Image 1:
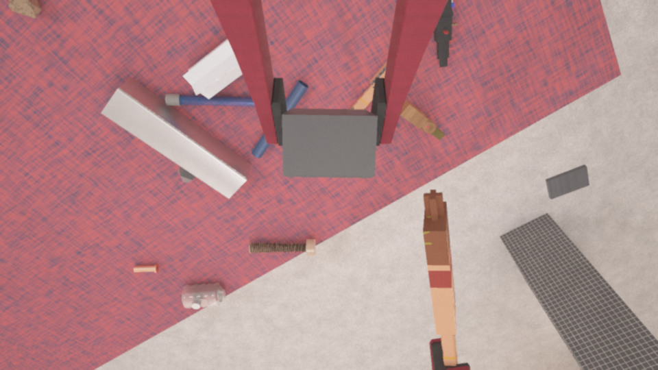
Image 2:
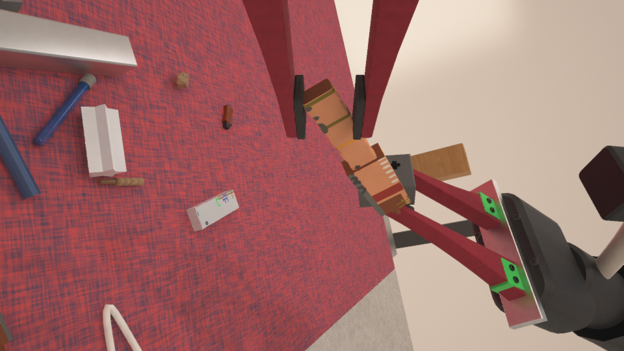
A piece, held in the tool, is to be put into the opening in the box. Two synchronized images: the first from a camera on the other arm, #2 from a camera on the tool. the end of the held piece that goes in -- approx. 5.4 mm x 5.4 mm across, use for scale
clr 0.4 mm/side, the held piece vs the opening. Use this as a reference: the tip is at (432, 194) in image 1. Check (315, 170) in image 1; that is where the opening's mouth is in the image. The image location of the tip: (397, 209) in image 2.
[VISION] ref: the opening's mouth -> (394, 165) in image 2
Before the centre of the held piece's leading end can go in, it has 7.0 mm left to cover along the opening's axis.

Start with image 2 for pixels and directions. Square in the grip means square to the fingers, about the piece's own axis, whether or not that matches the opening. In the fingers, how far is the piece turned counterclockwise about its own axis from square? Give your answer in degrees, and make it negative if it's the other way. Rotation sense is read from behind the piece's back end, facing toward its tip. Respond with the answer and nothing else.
20.2
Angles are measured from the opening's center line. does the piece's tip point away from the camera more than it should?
yes
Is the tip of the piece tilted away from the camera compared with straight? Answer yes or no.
yes
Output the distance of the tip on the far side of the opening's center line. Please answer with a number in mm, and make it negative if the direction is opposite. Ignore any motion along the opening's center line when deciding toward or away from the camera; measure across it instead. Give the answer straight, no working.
-34.0
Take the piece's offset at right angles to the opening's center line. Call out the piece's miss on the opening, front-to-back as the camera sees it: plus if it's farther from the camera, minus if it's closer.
-34.0 mm
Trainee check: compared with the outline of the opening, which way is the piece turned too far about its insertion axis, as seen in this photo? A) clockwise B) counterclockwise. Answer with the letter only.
B
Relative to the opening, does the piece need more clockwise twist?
Yes.
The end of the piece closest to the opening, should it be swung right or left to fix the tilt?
It should be swung left.
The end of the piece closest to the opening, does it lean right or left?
It leans right.
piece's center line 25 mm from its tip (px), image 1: (439, 258)
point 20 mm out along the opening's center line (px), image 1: (315, 237)
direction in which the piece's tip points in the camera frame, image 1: [-0.22, -0.84, -0.49]
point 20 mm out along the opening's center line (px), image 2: (395, 138)
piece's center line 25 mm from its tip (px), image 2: (383, 189)
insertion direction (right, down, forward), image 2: [0.15, 0.65, 0.75]
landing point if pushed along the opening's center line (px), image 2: (396, 217)
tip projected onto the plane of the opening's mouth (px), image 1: (434, 170)
